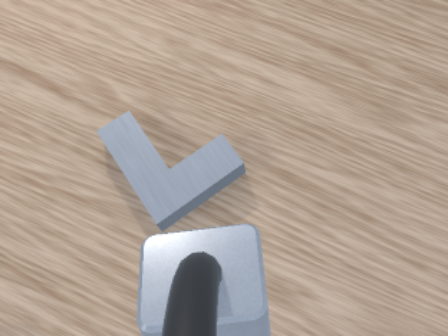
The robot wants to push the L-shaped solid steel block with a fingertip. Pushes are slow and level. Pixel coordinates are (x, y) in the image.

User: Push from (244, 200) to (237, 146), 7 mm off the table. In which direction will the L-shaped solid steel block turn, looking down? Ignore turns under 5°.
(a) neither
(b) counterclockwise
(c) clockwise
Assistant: b
